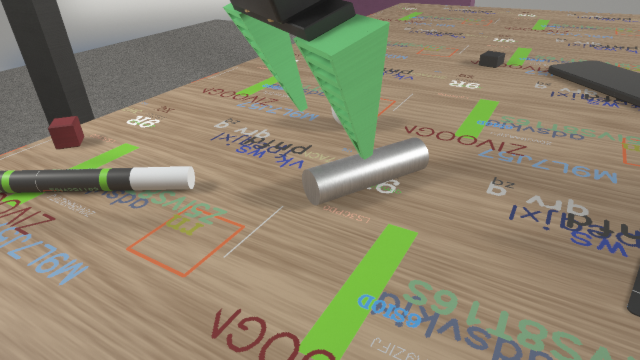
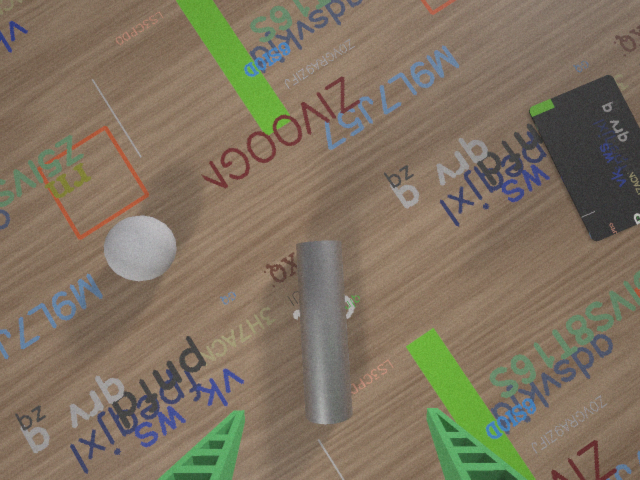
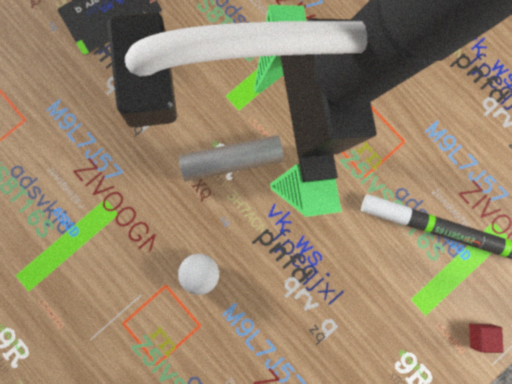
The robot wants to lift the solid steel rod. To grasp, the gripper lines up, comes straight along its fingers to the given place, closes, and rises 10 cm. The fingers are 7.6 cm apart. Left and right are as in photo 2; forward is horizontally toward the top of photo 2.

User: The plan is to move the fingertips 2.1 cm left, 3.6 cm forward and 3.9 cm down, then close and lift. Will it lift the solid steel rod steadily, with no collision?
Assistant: Yes.

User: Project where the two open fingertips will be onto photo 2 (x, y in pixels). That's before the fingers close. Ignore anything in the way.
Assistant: (221, 316) and (364, 314)

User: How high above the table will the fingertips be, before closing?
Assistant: 1.2 cm

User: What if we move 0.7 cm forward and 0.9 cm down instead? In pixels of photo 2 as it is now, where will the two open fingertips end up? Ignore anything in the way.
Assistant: (249, 391) and (420, 389)

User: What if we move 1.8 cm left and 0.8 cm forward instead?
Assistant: (201, 396) and (382, 394)
